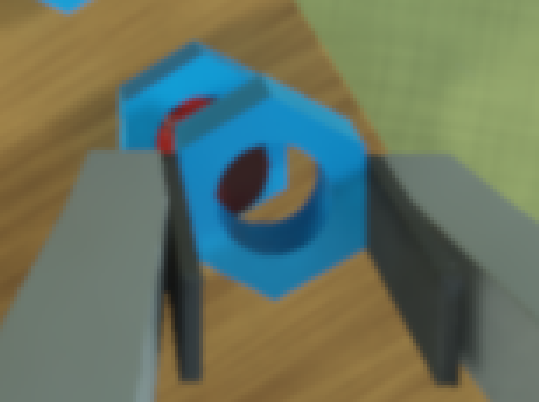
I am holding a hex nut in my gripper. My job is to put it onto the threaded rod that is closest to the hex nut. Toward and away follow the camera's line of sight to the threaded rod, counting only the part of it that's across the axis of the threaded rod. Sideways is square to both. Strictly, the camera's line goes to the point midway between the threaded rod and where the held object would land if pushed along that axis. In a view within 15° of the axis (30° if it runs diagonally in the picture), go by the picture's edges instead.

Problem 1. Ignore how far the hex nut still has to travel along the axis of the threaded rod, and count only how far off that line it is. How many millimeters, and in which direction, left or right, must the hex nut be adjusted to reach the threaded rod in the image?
4.2 mm, left
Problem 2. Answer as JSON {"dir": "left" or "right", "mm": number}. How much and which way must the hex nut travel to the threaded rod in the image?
{"dir": "left", "mm": 4.2}
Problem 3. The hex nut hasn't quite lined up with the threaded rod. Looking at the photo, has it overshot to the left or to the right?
It has overshot to the right.
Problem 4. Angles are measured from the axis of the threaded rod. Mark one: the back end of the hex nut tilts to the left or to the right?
left
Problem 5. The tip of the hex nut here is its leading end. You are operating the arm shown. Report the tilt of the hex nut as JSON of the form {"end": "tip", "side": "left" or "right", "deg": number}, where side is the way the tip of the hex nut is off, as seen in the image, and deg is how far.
{"end": "tip", "side": "right", "deg": 4}
